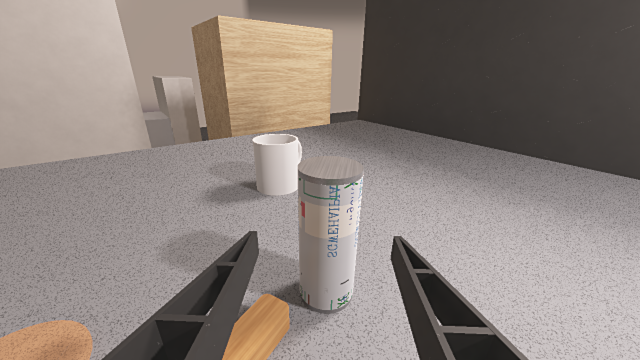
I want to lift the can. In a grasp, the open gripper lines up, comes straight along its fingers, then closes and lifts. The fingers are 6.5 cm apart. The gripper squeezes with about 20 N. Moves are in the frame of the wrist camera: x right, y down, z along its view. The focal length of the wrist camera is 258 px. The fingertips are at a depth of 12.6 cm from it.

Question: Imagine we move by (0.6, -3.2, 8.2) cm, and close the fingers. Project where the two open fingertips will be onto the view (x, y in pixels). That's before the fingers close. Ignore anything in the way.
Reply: (290, 177) and (370, 180)

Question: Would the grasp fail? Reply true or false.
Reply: false
